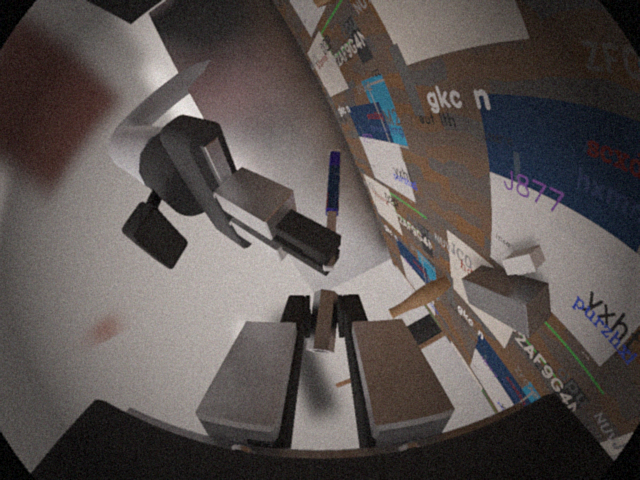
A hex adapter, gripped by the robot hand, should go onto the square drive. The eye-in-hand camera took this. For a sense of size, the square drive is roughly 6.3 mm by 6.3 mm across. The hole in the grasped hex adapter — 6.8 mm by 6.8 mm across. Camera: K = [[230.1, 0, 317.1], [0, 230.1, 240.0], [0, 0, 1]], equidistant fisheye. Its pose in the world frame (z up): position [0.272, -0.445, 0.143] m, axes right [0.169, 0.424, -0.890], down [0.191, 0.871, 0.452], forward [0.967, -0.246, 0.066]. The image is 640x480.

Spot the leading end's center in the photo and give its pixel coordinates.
(327, 293)
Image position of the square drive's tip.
(328, 269)
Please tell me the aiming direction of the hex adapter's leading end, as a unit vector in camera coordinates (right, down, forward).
[0.12, -0.81, 0.57]
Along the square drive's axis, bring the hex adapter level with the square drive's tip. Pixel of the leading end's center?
(328, 267)
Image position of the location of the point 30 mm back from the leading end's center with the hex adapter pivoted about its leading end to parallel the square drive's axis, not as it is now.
(322, 348)
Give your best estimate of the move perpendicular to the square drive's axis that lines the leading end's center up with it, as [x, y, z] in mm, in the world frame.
[3.5, 0.8, 1.1]
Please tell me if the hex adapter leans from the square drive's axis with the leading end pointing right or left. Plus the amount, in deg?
Right, 2.3°
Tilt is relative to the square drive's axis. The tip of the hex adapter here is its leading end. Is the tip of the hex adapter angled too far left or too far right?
Too far right
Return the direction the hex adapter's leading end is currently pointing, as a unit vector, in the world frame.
[0.42, -0.80, -0.44]
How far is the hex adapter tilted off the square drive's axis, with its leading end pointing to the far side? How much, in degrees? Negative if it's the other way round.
5.2
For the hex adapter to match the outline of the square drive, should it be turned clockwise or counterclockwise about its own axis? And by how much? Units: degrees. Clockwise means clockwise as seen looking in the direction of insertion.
Clockwise, 26.5°
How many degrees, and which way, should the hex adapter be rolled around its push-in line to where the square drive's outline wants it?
26.5° clockwise.
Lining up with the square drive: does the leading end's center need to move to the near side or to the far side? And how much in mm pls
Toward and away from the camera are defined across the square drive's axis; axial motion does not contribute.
Far side, 3.8 mm
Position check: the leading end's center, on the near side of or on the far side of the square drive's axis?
Near side
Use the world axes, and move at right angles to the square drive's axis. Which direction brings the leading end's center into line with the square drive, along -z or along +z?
+z
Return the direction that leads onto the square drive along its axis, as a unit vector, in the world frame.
[0.33, -0.84, -0.43]
